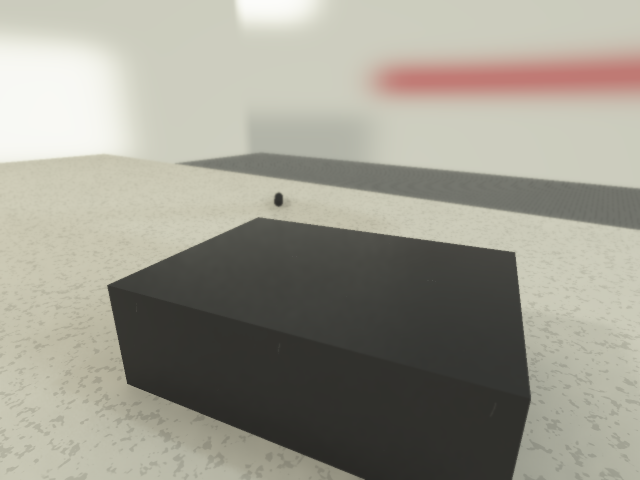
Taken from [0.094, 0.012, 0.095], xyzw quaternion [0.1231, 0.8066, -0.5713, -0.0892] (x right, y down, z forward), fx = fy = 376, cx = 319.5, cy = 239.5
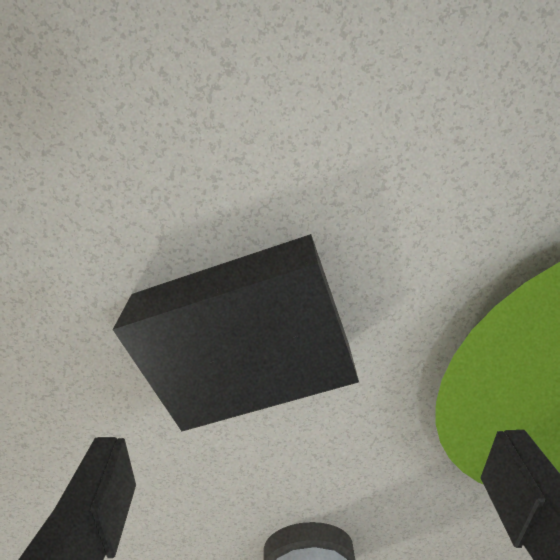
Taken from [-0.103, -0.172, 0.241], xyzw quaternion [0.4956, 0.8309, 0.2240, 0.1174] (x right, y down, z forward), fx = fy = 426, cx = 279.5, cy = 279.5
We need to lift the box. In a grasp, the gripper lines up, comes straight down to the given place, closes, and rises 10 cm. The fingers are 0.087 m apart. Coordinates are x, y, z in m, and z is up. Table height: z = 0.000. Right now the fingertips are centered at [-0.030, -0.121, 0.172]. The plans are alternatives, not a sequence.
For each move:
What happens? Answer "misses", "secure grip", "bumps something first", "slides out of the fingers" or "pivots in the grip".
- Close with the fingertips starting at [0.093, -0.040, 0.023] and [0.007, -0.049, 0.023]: slides out of the fingers
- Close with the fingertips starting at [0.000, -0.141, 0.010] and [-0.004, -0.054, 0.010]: slides out of the fingers
